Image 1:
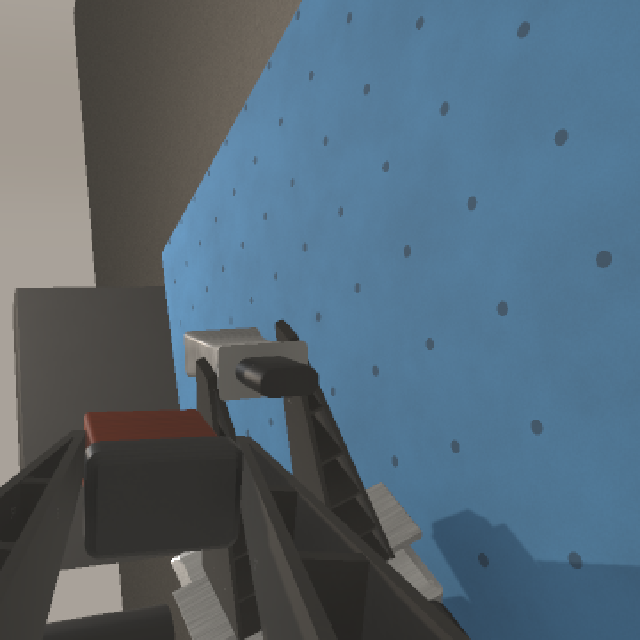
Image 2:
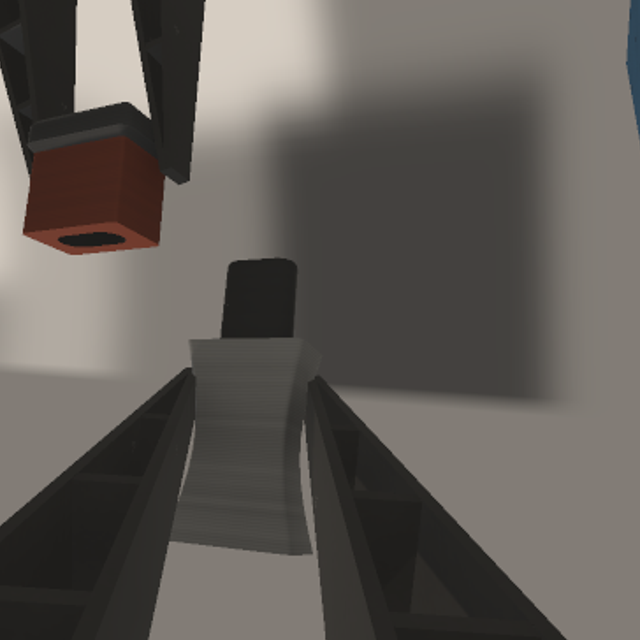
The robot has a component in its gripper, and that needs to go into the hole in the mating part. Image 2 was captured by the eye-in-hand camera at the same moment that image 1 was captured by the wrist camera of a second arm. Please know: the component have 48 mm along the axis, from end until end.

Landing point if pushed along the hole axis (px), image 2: [263, 241]
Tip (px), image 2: [262, 265]
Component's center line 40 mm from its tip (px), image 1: [231, 355]
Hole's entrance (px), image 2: [91, 240]
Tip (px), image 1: [290, 382]
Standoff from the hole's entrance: 4.6 mm
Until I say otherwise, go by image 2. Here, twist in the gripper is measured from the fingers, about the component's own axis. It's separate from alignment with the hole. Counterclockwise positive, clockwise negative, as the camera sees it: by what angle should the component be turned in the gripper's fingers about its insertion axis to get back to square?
-22°
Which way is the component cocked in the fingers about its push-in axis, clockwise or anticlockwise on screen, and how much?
anticlockwise, 22°
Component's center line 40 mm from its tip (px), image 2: [243, 492]
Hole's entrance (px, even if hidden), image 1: [141, 448]
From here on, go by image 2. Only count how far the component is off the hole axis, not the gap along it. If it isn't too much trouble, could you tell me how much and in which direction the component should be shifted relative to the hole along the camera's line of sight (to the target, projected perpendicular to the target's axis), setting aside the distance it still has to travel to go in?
7.7 mm away from the camera
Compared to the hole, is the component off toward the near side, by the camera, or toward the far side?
Toward the near side, 7.7 mm.
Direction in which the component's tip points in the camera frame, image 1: [0.22, 0.09, -0.97]
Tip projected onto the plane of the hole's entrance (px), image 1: [299, 389]
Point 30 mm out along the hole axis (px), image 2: [73, 397]
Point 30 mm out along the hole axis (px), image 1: [120, 400]
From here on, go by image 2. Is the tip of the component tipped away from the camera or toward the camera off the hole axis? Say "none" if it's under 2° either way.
Away
